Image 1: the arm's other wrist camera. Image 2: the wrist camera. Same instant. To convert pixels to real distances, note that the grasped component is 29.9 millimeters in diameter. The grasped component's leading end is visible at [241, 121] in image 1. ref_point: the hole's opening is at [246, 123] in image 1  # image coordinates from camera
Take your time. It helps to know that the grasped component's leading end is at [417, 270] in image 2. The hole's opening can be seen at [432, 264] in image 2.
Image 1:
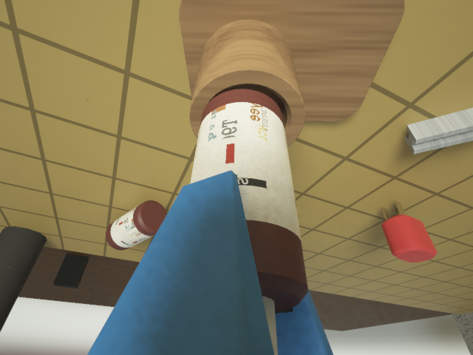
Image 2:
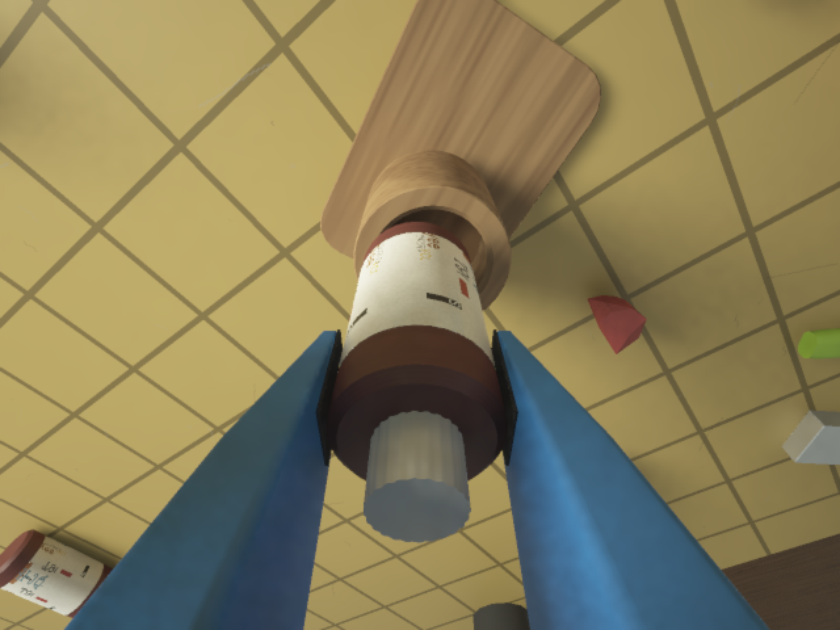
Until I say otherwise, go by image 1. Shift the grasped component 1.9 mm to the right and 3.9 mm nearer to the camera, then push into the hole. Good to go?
Not yet. That move goes the wrong way. Move the grasped component 1.9 mm to the right and 3.9 mm further from the camera. Then guide it straight in.
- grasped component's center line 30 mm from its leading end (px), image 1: [241, 187]
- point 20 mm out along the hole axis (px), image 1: [247, 161]
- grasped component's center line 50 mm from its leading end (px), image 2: [417, 395]
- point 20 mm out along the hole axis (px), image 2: [434, 301]
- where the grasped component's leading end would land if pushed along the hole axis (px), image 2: [417, 264]
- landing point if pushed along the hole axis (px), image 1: [241, 115]
